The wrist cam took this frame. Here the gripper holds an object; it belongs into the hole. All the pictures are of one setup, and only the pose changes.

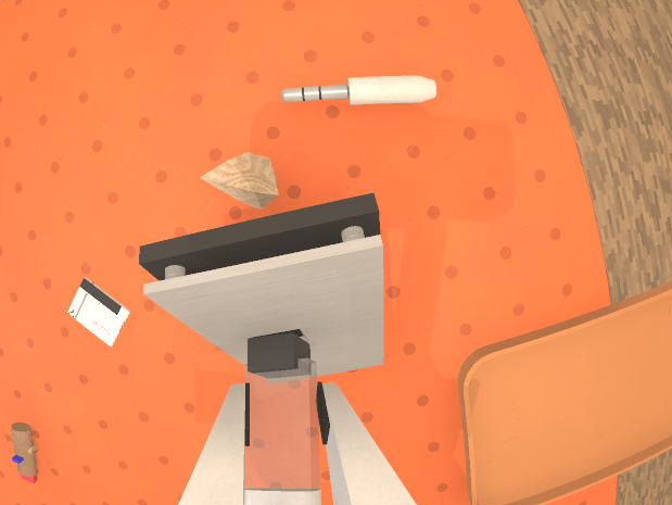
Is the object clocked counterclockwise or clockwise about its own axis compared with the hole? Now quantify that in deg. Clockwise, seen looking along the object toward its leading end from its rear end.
Counterclockwise, 10.5°
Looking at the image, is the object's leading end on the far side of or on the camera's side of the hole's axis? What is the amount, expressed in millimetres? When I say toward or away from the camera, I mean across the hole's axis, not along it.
Camera's side, 3 mm
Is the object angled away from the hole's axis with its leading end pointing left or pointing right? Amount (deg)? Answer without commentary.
Right, 5.4°
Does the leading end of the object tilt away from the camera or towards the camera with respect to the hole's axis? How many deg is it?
Towards, 1.5°
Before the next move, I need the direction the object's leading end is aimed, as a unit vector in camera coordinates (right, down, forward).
[0.00, -0.90, 0.44]

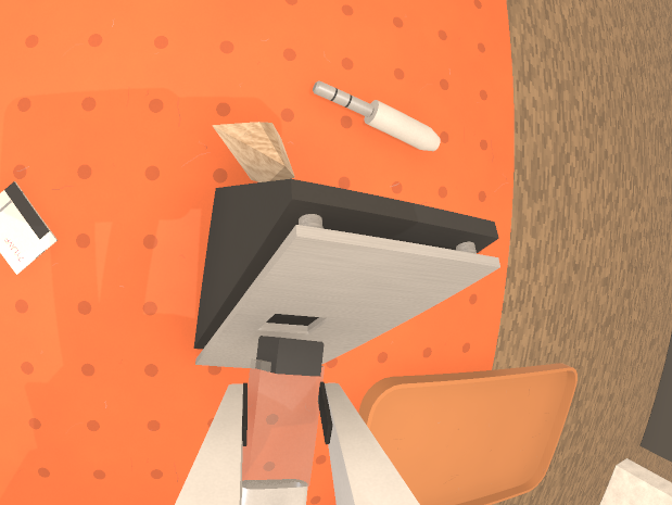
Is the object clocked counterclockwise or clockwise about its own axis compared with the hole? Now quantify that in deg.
Clockwise, 7.4°
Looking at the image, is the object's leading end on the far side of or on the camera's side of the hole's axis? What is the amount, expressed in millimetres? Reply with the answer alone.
Far side, 2 mm
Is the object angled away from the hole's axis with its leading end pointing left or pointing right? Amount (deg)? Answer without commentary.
Right, 7.8°
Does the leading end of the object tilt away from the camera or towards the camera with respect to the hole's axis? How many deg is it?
Towards, 14.2°
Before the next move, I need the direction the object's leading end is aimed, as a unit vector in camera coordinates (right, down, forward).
[0.11, -0.97, 0.20]

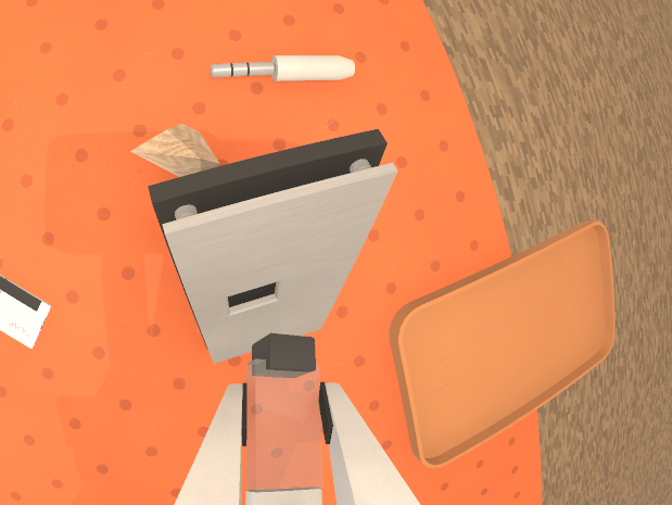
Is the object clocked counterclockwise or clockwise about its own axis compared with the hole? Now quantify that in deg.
Clockwise, 21.0°
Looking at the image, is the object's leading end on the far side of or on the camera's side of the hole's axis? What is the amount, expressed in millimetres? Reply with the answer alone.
Far side, 5 mm
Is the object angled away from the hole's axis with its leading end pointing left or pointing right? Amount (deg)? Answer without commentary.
Right, 18.3°
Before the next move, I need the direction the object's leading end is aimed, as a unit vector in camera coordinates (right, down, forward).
[0.00, -0.90, 0.44]

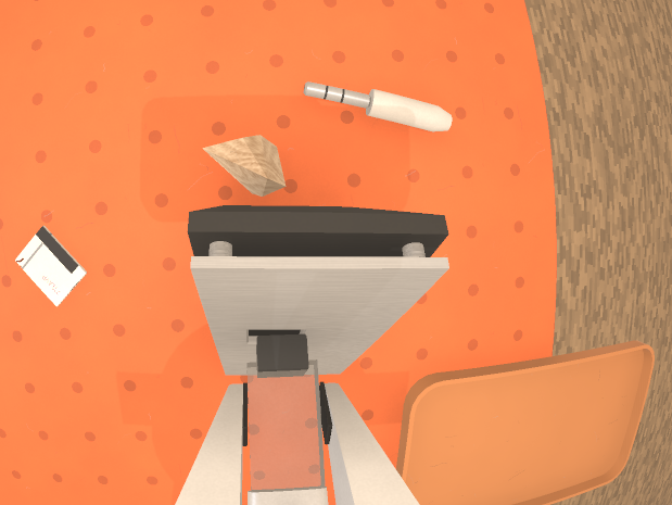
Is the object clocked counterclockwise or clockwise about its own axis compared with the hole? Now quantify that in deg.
0.0°
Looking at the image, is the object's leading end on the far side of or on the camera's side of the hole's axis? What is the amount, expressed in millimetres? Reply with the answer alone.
Far side, 3 mm
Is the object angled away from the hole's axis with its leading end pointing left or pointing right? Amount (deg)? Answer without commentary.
Left, 1.9°
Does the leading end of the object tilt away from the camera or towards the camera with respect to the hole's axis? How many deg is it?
Towards, 0.1°
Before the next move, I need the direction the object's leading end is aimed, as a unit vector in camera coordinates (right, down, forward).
[-0.04, -0.90, 0.43]

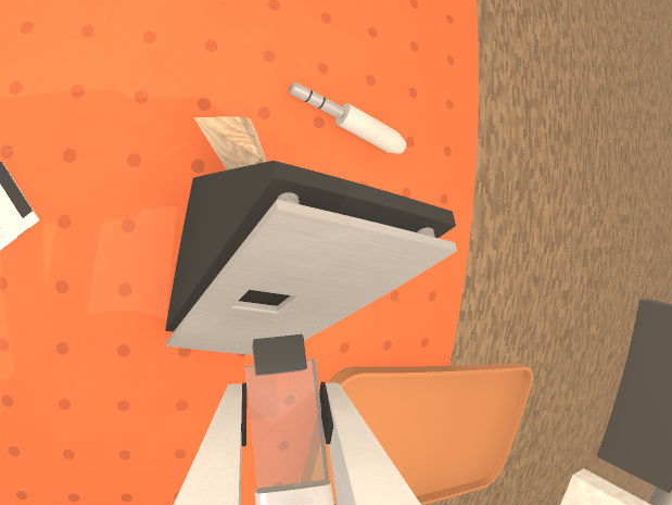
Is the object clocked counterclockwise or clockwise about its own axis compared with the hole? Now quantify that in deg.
Counterclockwise, 21.0°
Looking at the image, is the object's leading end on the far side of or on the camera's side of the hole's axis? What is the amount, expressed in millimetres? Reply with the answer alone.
Camera's side, 3 mm
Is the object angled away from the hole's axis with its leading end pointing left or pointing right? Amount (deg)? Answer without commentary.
Left, 5.3°
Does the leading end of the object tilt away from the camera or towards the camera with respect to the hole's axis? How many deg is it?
Towards, 8.9°
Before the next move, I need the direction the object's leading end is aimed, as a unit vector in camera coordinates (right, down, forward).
[-0.10, -0.94, 0.31]

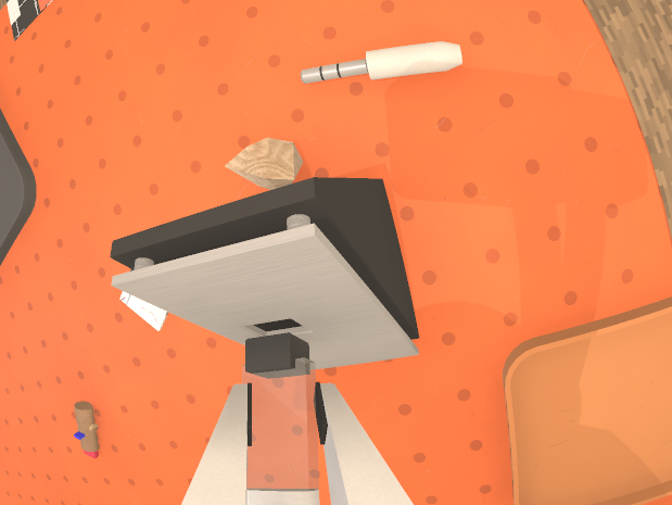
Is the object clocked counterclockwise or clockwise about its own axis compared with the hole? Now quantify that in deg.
0.0°
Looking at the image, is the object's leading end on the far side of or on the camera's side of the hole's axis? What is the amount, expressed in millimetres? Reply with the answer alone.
0 mm
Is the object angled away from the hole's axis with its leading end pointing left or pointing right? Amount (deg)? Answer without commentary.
Left, 0.2°
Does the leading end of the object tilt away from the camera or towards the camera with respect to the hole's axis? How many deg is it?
0.0°
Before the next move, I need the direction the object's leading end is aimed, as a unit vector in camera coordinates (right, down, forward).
[-0.01, -0.90, 0.44]

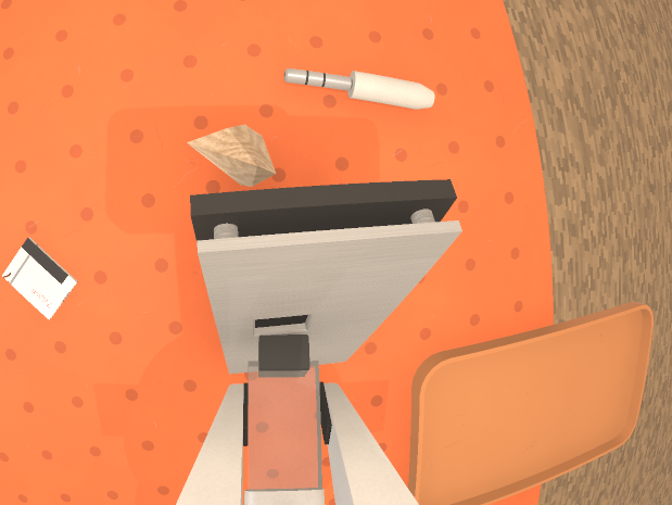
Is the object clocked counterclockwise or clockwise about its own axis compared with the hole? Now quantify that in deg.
0.0°
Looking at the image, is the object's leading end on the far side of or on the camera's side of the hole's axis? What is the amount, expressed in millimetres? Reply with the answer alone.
Far side, 9 mm
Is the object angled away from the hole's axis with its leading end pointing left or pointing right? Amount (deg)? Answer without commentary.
Right, 5.6°
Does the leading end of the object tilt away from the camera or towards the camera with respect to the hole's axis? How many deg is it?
Away, 0.6°
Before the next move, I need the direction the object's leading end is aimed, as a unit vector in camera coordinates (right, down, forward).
[0.00, -0.90, 0.44]

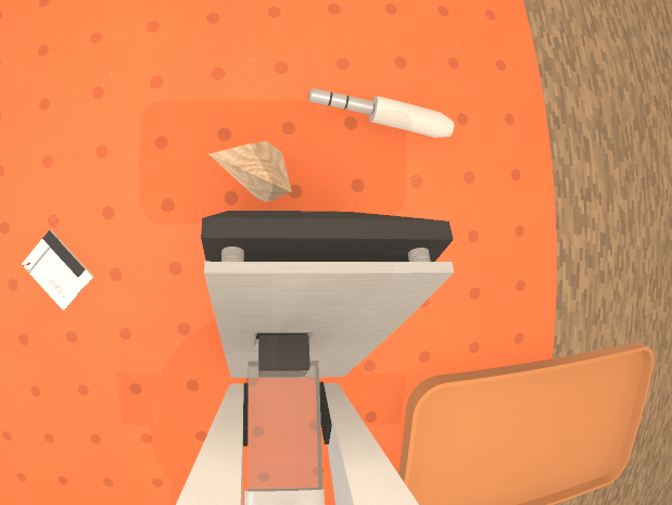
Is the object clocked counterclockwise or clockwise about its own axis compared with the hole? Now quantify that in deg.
0.0°
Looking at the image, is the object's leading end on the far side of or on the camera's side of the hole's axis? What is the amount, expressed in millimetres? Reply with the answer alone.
0 mm
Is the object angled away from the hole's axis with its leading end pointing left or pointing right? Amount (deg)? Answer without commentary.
0.0°
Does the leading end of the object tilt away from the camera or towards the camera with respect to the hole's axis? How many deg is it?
0.0°
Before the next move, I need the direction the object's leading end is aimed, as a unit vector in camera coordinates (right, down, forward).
[0.00, -0.90, 0.44]
